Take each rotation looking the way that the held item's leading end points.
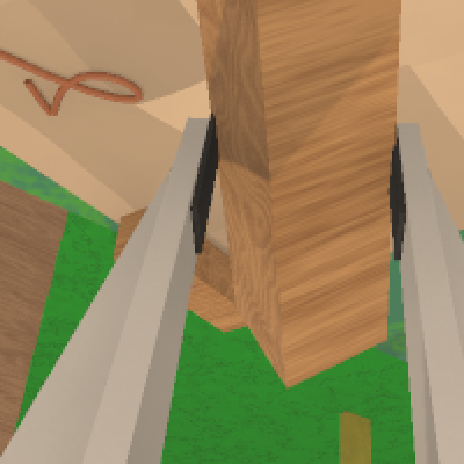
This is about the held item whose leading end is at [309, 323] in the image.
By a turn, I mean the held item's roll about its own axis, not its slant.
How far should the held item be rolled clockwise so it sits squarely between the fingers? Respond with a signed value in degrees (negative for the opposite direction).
31
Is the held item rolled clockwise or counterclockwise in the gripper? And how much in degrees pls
31° counterclockwise
